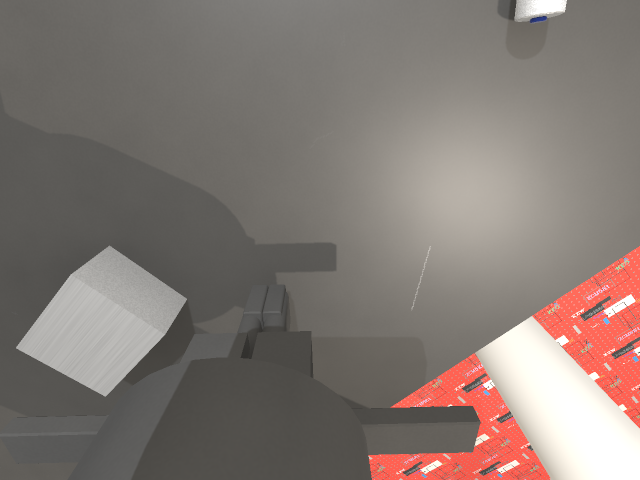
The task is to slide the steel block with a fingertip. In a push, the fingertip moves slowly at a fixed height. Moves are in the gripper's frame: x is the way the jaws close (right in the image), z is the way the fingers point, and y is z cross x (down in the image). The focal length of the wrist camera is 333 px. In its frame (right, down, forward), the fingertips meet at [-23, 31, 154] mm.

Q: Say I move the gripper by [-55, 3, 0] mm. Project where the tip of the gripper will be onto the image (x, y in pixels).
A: [153, 315]

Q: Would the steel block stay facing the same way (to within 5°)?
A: Yes.

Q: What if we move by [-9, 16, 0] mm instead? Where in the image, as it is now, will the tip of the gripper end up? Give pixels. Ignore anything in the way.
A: [256, 334]
